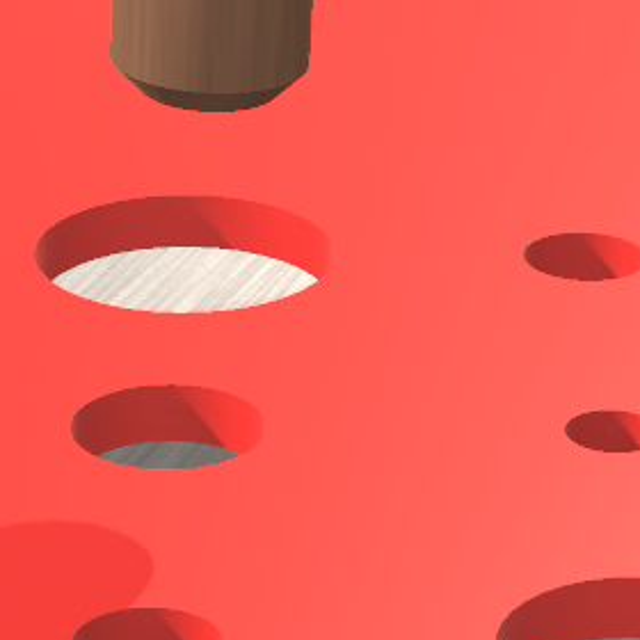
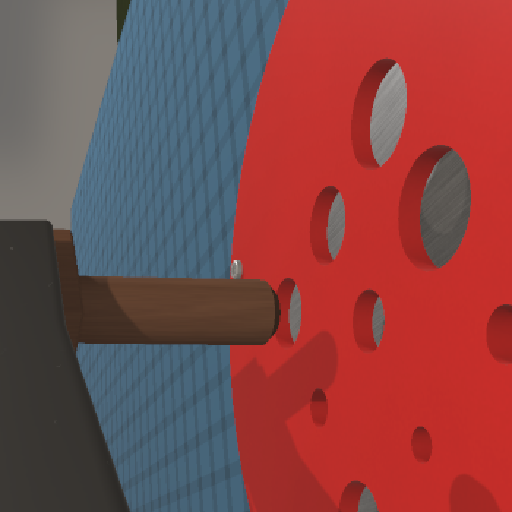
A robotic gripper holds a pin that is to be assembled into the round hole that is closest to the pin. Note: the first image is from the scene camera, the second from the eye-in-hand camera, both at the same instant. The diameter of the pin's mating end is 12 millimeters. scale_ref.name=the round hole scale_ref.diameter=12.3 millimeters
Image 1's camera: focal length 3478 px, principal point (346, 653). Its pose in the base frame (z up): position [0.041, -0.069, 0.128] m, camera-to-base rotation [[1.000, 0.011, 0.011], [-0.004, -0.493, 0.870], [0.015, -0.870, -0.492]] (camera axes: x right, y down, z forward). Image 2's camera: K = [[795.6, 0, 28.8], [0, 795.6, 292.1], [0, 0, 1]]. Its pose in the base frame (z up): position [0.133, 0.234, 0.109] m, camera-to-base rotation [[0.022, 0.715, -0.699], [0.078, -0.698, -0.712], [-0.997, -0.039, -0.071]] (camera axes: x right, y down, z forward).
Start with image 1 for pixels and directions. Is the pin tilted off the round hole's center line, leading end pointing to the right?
No

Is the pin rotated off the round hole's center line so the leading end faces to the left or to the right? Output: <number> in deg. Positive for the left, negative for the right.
2

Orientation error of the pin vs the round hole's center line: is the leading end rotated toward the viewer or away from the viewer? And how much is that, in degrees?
1 degree toward

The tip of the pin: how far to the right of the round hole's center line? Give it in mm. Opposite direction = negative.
3

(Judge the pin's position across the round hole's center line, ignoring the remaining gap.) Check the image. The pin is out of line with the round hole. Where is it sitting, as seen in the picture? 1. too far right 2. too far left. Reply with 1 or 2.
1

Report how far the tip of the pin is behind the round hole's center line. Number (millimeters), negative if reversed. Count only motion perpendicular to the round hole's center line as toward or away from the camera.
4
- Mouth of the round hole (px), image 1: (168, 426)
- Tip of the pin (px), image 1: (208, 88)
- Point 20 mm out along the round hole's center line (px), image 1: (164, 123)
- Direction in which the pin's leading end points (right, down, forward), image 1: [-0.05, 0.88, 0.48]
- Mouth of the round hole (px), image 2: (367, 321)
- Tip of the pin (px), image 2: (270, 312)
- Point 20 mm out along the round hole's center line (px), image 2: (265, 317)
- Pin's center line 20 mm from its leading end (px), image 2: (164, 310)
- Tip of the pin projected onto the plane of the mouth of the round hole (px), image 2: (380, 316)
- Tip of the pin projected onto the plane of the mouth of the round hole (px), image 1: (210, 399)

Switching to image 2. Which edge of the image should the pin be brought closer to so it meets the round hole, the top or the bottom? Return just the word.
bottom

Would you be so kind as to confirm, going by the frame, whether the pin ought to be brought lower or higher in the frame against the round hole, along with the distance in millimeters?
Lower, 1 mm
